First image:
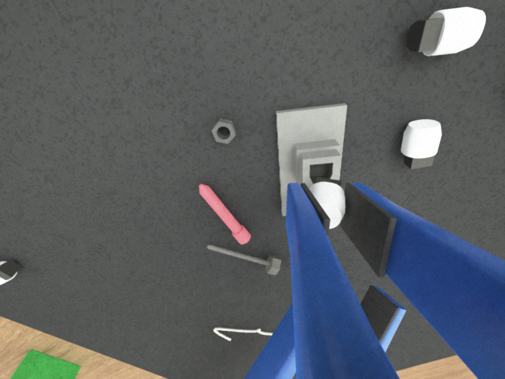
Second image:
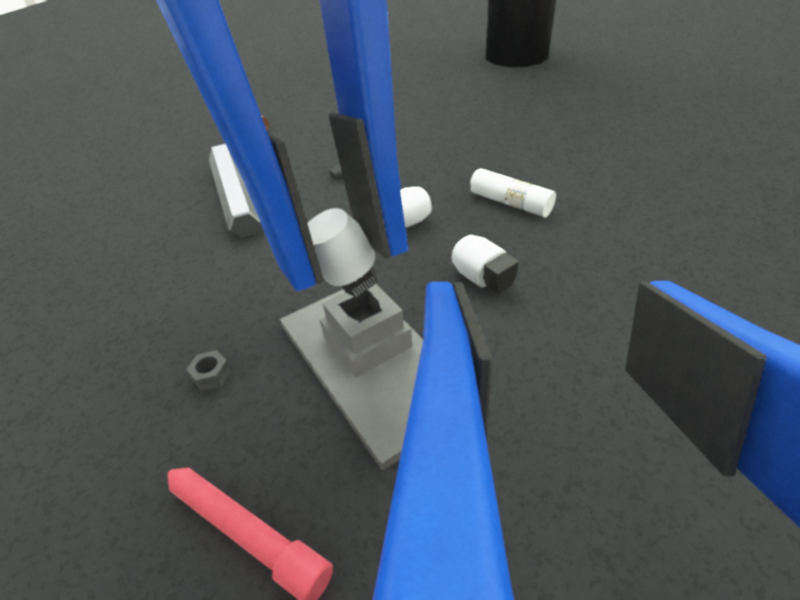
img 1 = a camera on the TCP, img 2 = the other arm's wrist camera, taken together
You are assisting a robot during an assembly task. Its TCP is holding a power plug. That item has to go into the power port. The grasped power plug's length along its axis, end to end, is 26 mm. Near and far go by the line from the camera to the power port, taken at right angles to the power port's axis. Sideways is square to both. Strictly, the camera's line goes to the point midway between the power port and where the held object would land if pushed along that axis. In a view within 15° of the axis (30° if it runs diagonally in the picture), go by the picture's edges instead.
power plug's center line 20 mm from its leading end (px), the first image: (324, 208)
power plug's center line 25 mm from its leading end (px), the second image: (326, 229)
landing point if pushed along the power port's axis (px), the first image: (320, 175)
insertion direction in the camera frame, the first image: [0.00, -0.56, 0.83]
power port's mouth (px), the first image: (321, 173)
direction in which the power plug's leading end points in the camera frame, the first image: [0.31, -0.50, 0.81]
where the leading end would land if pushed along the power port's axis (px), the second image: (364, 308)
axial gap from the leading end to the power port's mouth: 13.6 mm
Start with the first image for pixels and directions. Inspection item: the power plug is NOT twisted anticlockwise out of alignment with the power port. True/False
True
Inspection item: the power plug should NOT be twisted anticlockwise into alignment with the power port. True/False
False
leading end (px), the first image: (326, 188)
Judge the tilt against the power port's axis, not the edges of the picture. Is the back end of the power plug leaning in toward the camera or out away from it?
toward
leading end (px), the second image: (359, 280)
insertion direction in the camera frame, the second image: [0.06, 0.72, 0.69]
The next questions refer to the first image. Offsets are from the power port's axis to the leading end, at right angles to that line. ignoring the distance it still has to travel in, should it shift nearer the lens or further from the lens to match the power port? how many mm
nearer the lens, 1.4 mm
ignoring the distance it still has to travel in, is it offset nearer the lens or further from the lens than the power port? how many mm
further from the lens, 1.4 mm
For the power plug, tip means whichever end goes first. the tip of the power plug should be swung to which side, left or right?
left
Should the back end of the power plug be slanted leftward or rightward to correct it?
It should be slanted rightward.
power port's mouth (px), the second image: (361, 306)
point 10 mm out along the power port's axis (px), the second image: (358, 286)
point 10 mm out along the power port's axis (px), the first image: (325, 182)
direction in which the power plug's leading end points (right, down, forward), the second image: [0.34, 0.60, 0.72]
